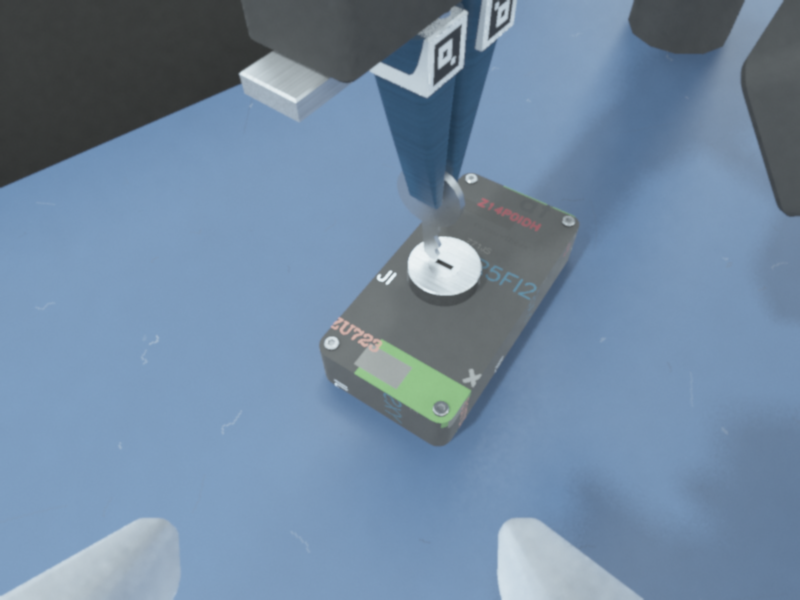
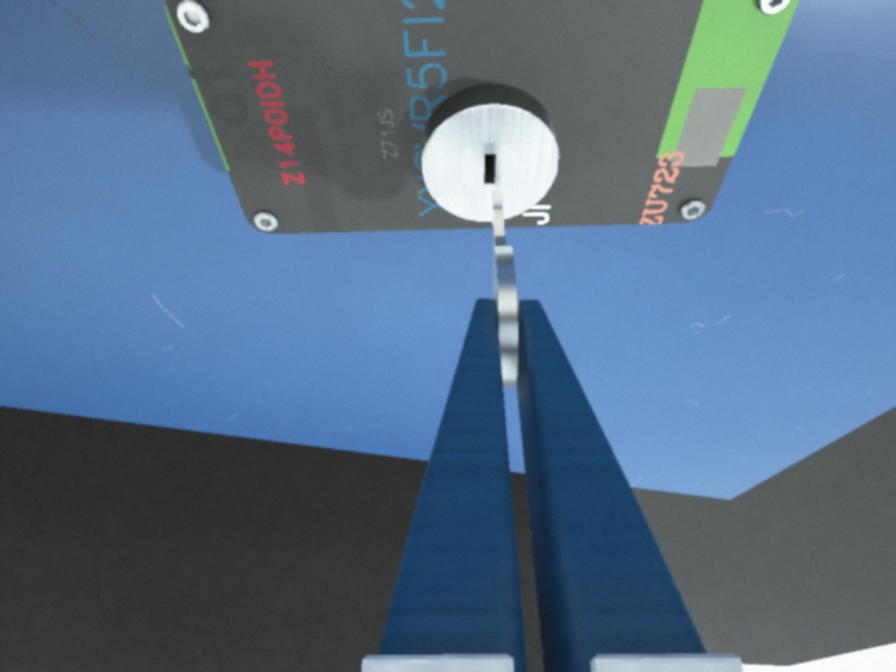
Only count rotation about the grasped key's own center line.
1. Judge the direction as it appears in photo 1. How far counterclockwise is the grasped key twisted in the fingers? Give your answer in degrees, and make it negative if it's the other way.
6

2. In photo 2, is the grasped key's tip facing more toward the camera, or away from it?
away

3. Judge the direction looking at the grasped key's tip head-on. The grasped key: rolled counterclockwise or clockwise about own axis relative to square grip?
clockwise
